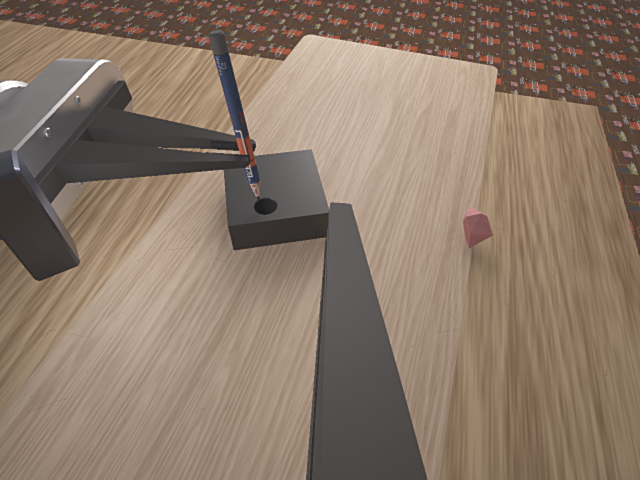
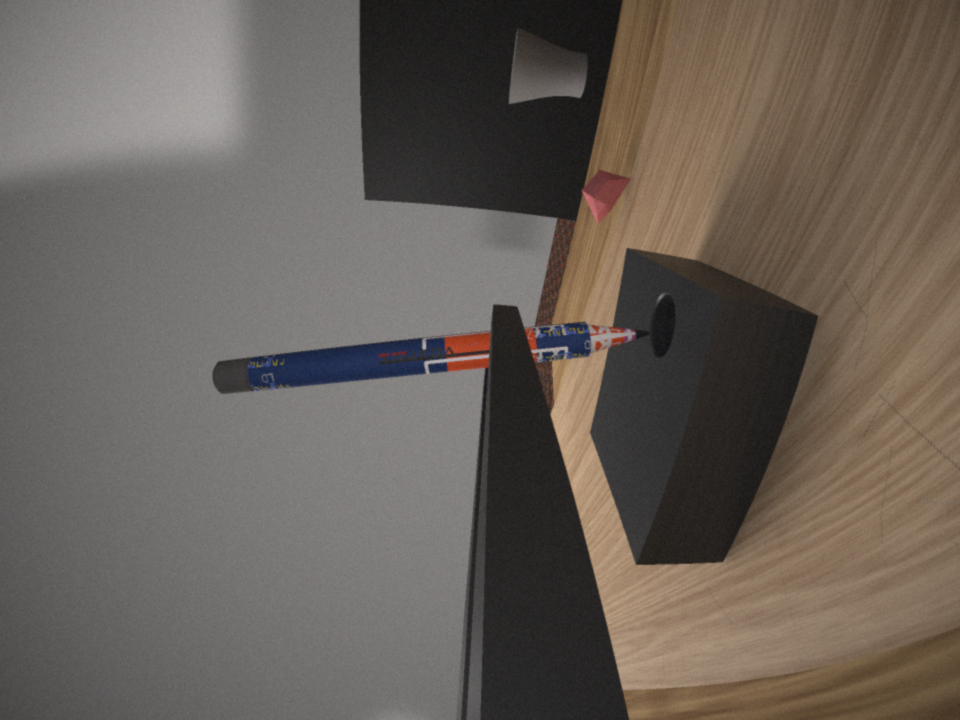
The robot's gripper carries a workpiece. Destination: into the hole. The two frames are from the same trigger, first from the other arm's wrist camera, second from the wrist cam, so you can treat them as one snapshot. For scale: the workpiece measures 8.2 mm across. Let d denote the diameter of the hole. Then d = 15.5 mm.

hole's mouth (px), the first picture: (265, 206)
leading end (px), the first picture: (259, 200)
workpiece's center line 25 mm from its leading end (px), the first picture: (250, 168)
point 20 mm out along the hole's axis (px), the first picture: (262, 184)
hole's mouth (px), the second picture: (662, 325)
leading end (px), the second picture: (648, 333)
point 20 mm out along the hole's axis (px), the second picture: (585, 315)
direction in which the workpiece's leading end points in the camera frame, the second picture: [0.99, -0.10, 0.03]
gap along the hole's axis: 4.5 mm
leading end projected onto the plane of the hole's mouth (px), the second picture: (665, 335)
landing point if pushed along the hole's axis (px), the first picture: (259, 205)
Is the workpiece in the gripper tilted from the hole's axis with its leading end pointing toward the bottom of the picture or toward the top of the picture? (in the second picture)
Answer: up
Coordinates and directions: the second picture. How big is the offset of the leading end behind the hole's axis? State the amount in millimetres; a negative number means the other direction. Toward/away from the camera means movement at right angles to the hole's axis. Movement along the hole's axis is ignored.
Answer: -3.2
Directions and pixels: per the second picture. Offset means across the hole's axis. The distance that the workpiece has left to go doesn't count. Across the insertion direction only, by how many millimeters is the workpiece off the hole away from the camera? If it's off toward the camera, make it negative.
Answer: -3.2 mm
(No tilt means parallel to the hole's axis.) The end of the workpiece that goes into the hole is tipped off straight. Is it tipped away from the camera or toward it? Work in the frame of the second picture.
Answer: away
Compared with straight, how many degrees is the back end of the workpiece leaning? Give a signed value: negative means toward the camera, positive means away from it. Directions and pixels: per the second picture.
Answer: -2°
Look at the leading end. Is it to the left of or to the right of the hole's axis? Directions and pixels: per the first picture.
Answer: left
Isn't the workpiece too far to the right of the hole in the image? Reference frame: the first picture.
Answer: No
